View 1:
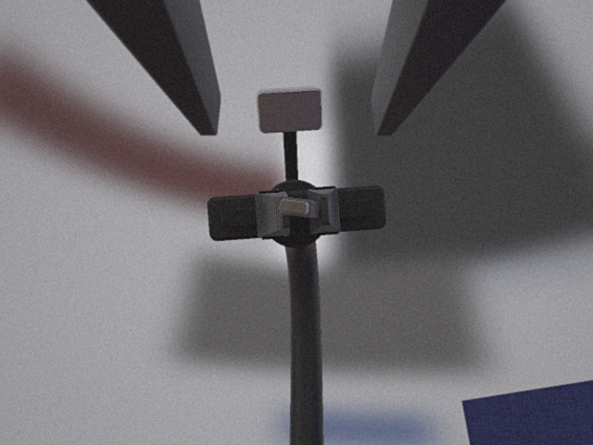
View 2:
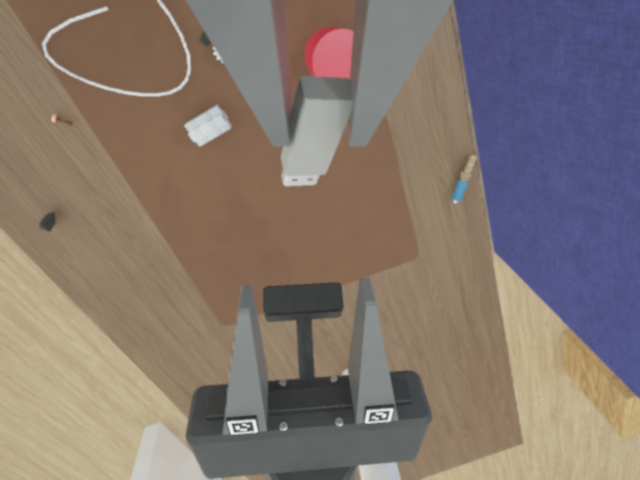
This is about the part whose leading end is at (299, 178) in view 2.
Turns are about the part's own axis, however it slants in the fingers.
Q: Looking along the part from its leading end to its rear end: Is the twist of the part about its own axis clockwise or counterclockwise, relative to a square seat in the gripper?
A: Clockwise
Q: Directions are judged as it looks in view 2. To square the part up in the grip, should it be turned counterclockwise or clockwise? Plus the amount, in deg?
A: Clockwise, 11.6°
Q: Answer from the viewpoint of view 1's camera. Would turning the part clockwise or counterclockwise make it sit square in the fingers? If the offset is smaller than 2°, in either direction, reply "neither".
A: Counterclockwise
